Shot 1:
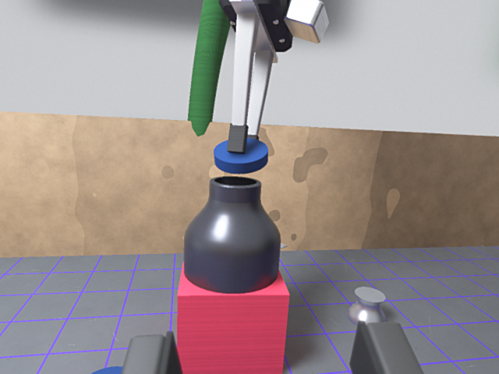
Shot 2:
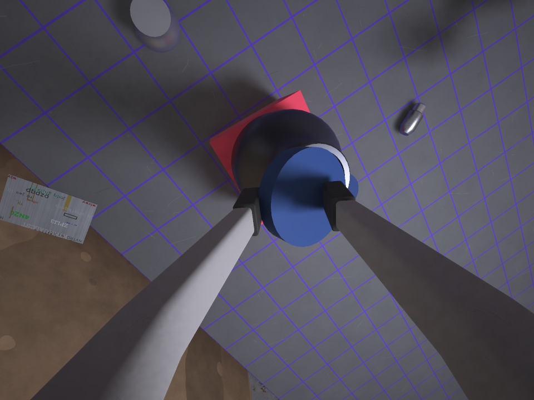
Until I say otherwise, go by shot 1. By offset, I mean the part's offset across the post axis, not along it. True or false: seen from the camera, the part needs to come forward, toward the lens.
True
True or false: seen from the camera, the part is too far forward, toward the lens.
False
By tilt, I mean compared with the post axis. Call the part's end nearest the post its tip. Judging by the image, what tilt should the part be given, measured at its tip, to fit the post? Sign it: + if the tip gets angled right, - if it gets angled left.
-5°
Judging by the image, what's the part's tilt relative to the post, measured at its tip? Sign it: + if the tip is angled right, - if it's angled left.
5°
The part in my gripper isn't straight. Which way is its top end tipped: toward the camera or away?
Toward the camera.
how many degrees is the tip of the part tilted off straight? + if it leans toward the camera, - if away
-21°
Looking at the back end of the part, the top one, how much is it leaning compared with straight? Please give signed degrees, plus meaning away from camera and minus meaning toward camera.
-21°
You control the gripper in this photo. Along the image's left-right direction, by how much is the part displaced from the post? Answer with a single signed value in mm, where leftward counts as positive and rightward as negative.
-4.5 mm
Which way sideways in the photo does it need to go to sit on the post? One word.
left
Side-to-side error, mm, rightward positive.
4.5 mm
